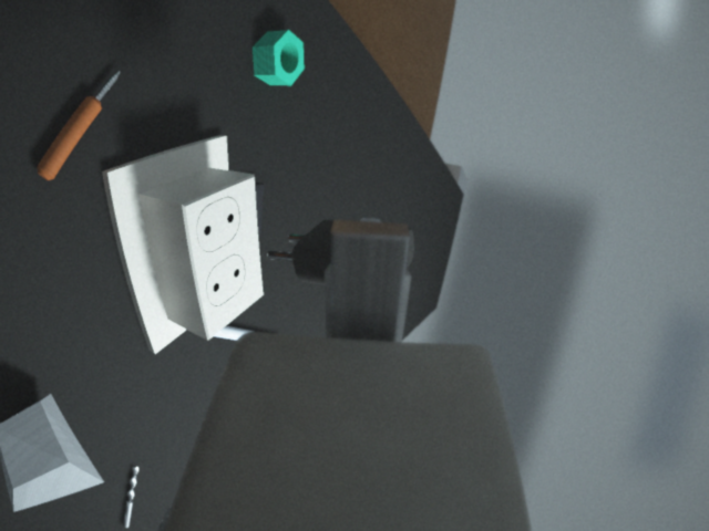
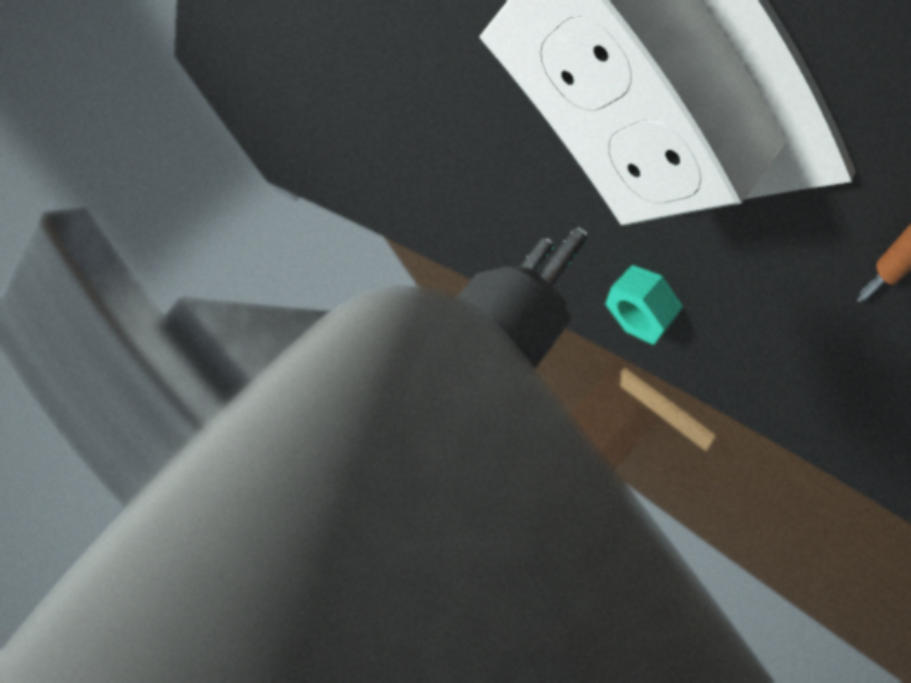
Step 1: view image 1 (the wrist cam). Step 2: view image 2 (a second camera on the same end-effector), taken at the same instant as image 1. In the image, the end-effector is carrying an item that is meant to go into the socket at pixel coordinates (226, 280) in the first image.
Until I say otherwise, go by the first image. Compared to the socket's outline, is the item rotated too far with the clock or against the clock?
against

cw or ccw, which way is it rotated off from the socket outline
ccw

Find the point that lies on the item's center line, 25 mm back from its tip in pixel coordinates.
(323, 250)

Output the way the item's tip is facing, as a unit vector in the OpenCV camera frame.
[-0.90, -0.09, 0.42]

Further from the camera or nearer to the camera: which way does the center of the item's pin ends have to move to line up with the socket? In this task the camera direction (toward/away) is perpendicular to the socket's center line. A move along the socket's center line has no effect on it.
Further

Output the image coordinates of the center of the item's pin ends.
(280, 246)

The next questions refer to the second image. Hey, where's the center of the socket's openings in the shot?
(583, 66)

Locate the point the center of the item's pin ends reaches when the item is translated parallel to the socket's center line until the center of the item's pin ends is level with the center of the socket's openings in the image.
(650, 156)

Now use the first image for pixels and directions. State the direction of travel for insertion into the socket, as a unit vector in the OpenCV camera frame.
[-0.90, -0.24, 0.36]

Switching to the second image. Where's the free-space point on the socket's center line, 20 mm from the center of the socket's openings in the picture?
(540, 94)

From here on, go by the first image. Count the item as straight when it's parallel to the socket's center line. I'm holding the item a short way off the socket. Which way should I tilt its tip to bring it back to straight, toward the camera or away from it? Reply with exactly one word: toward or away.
toward

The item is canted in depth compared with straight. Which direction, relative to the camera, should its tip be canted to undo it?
Toward the camera

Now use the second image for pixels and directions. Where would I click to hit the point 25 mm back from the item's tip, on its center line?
(509, 309)

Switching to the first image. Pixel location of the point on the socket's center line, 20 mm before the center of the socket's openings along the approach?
(252, 289)

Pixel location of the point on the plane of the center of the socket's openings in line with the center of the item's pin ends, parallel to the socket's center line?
(218, 228)

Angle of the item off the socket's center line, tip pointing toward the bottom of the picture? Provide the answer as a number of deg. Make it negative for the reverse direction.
8

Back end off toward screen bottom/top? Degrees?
Toward screen top, 8°

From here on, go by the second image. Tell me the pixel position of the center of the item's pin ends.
(563, 237)
